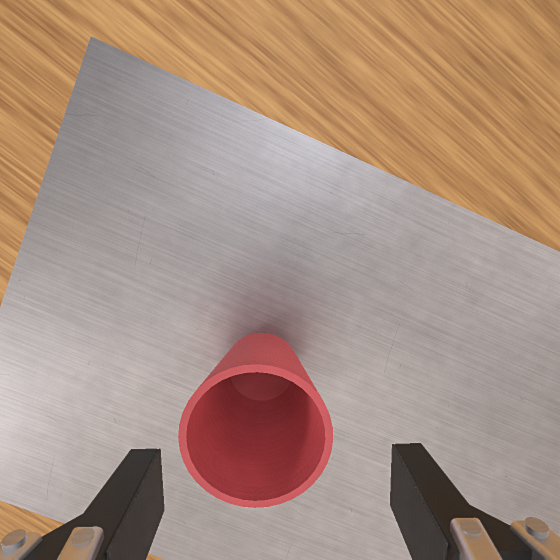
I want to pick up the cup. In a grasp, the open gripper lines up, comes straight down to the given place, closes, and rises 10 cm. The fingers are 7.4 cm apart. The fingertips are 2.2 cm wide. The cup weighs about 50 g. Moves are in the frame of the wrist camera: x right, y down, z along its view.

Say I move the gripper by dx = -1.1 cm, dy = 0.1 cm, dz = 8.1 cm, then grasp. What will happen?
It's held firmly, and lifts cleanly.

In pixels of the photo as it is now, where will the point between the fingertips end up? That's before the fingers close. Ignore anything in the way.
(257, 401)

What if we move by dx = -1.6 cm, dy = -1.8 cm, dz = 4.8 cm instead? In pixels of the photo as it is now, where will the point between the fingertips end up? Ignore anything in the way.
(243, 381)

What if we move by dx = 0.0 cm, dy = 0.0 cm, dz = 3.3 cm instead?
(277, 435)
